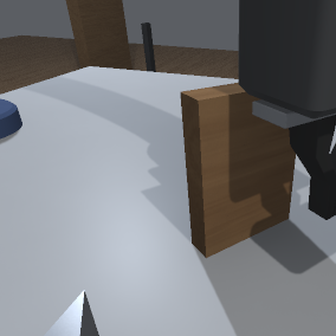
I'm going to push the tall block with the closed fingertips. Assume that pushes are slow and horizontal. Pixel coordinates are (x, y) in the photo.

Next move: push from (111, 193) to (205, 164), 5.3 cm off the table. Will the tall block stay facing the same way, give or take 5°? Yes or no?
Yes
